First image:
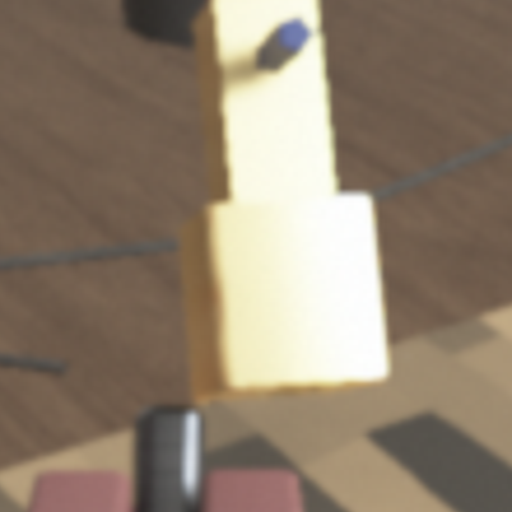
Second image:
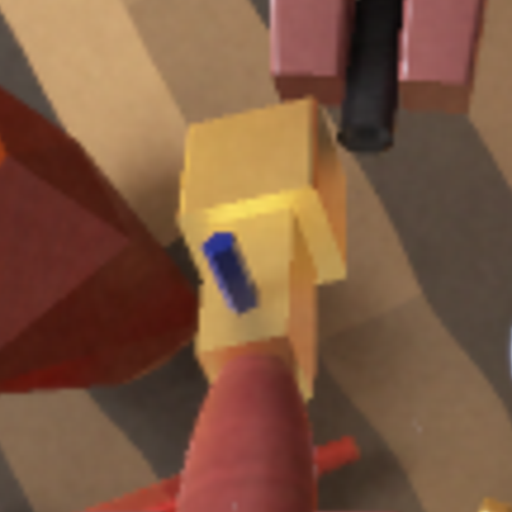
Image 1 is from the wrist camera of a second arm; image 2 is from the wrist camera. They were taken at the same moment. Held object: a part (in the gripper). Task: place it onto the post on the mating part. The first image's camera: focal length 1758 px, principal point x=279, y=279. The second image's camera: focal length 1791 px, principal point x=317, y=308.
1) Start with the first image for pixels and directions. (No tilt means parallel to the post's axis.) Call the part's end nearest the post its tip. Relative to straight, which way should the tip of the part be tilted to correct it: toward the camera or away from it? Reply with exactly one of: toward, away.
toward

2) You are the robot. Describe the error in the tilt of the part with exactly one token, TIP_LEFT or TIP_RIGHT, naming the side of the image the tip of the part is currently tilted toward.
TIP_RIGHT

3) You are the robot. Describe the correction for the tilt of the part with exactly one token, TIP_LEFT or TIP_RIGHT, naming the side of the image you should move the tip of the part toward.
TIP_LEFT

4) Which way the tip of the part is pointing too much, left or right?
It points too much to the right.

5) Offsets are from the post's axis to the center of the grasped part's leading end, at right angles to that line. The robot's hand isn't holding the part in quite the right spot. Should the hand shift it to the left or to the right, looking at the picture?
It should shift it to the left.
